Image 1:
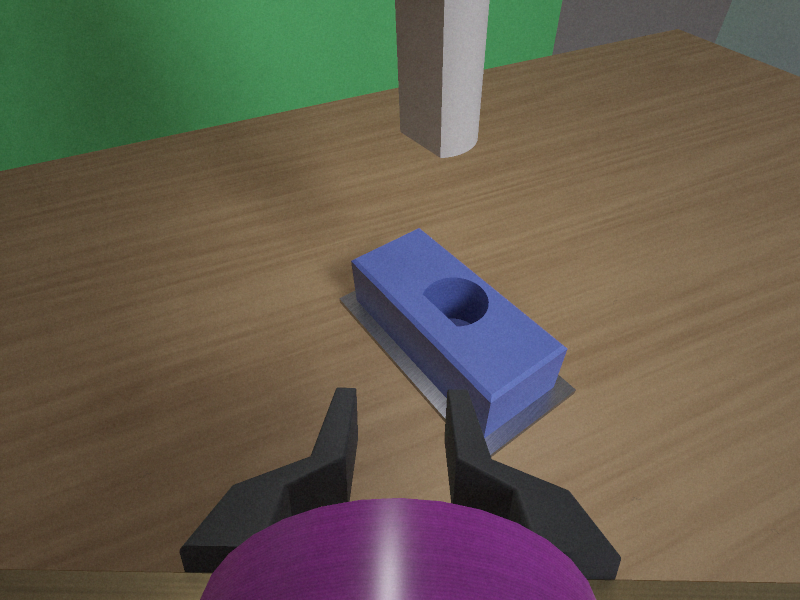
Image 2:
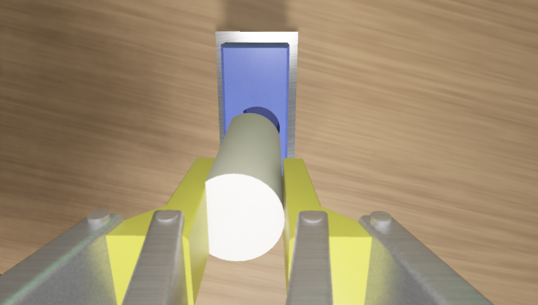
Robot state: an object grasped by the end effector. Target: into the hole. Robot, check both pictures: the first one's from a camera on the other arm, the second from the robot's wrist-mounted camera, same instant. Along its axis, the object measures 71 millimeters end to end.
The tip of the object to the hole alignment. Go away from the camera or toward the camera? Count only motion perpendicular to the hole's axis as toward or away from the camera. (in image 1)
Toward

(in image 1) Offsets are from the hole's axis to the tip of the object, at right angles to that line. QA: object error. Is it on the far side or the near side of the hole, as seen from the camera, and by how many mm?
Far side, 10.0 mm

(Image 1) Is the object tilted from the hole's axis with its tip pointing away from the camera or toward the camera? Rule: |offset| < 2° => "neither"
neither

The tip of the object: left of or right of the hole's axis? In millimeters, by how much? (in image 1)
Left, 9.8 mm

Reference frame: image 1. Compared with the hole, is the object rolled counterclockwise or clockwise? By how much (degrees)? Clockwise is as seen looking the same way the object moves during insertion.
0°

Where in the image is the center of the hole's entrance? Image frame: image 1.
(454, 300)

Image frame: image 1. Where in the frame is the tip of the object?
(437, 137)

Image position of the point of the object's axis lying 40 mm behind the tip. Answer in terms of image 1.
(440, 7)

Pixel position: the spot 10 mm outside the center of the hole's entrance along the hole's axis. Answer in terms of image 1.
(456, 284)

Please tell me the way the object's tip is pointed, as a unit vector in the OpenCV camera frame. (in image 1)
[0.04, 0.68, 0.73]

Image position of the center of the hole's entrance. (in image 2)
(257, 129)

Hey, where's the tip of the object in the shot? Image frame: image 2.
(250, 142)

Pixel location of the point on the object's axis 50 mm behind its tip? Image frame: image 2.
(241, 188)

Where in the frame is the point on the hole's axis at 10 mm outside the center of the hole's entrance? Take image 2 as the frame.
(256, 133)

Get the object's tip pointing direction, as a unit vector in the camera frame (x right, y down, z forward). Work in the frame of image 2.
[0.01, -0.33, 0.94]

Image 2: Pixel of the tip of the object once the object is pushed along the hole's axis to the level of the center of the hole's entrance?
(255, 107)

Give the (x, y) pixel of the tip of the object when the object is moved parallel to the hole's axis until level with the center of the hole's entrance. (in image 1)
(433, 283)
